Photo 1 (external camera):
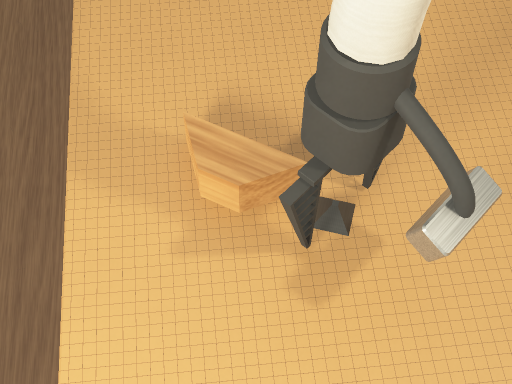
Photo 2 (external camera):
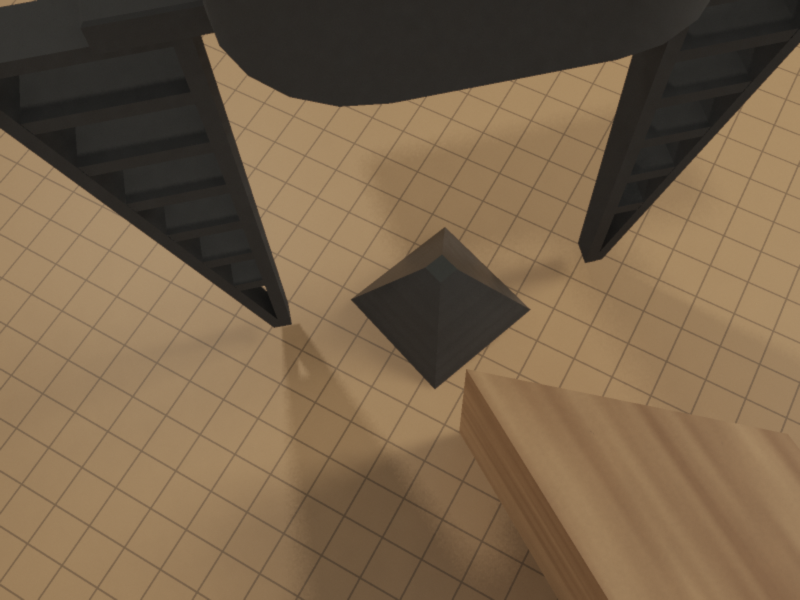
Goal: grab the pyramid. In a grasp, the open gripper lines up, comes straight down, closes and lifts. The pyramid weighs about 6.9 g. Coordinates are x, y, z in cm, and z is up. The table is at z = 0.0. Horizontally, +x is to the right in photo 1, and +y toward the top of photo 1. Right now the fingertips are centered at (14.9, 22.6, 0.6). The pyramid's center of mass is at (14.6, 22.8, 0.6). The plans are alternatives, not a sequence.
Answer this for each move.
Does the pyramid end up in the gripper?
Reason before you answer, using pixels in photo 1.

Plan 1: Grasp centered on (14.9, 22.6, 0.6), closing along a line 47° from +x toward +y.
Open fingertips: (307, 243) and (364, 187)
Their height above the table: 0.6 cm
Way in: clear.
The fingers overlap it by 1.4 cm from their tips.
They meet a corner or a slope.
That's too steep for friction to hold.
Answer: No.

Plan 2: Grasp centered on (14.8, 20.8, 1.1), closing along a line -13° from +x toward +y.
Open fingertips: (293, 221) and (384, 239)
Their height above the table: 1.1 cm
Way in: clear.
Between the pads: nothing. They close 0.7 cm to the side of it.
Answer: No.
